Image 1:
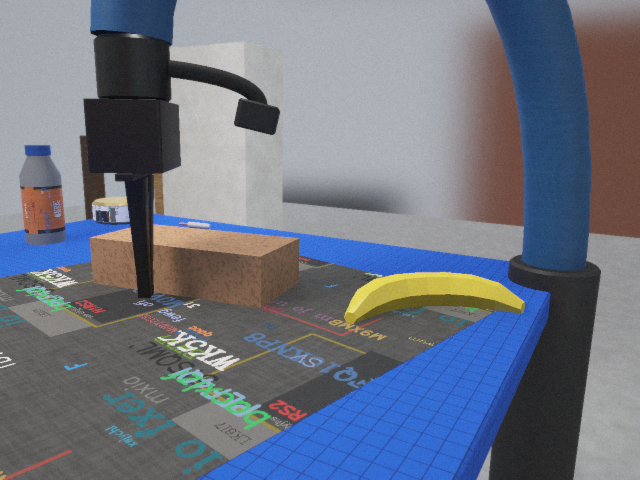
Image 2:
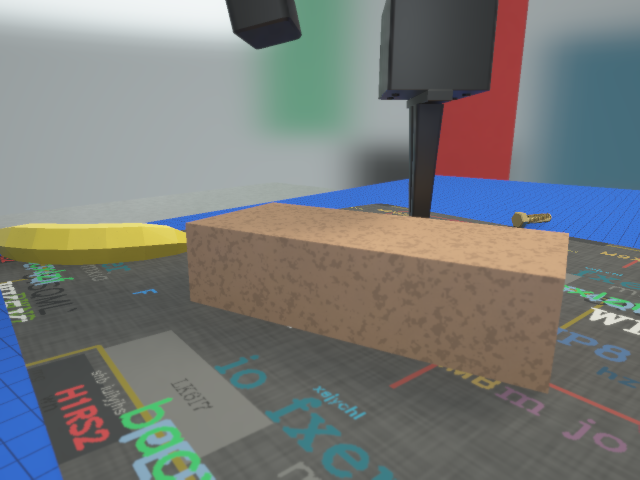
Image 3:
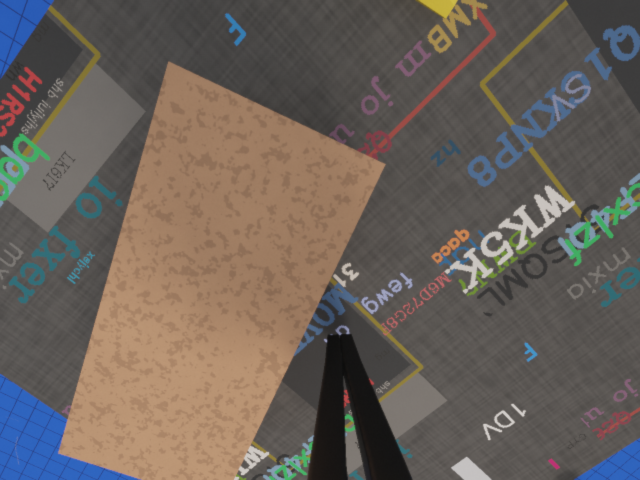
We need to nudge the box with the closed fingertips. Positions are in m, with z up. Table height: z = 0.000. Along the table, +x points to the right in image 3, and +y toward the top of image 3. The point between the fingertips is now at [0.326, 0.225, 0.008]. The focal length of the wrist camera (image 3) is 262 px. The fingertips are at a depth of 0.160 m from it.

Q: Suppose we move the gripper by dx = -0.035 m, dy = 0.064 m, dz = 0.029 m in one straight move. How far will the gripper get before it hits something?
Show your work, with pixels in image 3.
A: Path of the gripper's tip: [339, 342] to [270, 255]
Height above the table: 0.008 m to 0.037 m
After 0.027 m, a finger hits the box at [298, 342].
Answer: About 0.027 m

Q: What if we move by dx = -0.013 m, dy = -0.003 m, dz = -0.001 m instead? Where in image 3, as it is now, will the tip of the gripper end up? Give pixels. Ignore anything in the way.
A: [319, 344]

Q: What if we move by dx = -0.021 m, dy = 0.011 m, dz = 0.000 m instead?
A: [305, 325]
